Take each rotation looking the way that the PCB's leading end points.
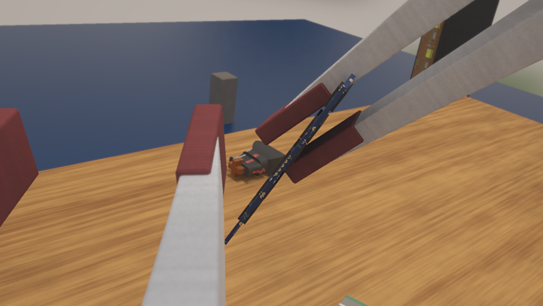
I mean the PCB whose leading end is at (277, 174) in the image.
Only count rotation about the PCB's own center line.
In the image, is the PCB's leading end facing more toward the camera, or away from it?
Toward
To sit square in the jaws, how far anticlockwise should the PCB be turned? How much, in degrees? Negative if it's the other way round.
17
